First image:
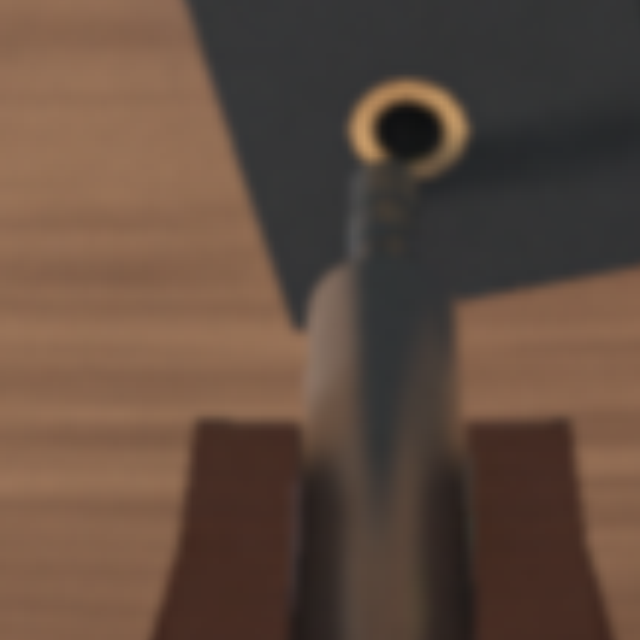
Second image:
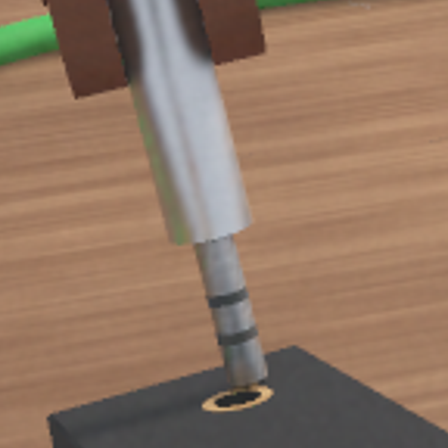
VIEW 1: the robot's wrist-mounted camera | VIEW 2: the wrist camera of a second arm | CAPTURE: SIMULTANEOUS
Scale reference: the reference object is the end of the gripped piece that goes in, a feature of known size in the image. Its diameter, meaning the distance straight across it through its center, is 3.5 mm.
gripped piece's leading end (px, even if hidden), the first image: (384, 180)
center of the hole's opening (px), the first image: (408, 130)
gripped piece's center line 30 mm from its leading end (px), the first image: (383, 505)
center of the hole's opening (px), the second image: (237, 399)
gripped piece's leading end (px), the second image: (249, 383)
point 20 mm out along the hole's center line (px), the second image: (193, 171)
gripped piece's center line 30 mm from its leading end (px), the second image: (164, 48)
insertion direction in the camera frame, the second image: [0.16, 0.97, 0.18]
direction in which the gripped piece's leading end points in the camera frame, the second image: [0.21, 0.96, 0.20]
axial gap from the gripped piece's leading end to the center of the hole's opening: 0.2 mm
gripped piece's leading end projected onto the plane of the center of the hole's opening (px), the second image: (250, 386)
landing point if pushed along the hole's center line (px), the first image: (385, 178)
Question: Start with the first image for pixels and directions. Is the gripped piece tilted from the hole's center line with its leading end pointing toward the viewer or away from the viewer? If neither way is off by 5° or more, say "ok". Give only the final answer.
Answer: ok
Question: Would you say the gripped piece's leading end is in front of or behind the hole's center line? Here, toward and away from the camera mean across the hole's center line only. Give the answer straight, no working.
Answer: behind
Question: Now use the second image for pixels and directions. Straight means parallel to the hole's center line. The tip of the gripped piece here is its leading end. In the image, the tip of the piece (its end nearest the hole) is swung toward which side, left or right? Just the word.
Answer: right
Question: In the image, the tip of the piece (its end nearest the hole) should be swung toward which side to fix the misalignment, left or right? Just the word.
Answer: left
